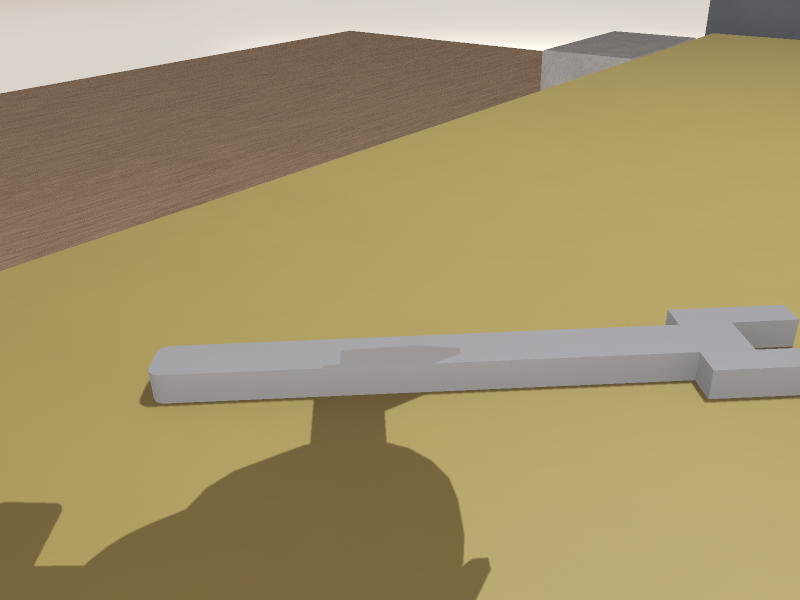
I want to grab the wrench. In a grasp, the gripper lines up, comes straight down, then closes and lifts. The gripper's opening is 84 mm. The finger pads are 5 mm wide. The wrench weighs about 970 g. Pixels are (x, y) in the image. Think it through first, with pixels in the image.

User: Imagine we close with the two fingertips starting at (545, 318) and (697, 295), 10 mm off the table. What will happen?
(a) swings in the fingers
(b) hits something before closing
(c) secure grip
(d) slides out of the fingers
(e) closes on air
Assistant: Way in: clear.
Between the pads: nothing. They close 14 mm to the side of it.
Answer: e
